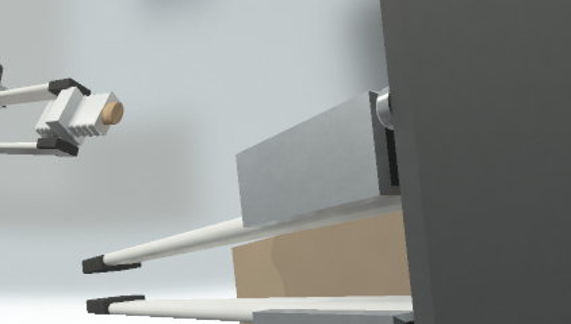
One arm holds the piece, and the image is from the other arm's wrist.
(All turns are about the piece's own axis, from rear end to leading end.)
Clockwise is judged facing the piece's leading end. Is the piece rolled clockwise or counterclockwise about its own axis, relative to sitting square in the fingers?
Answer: clockwise
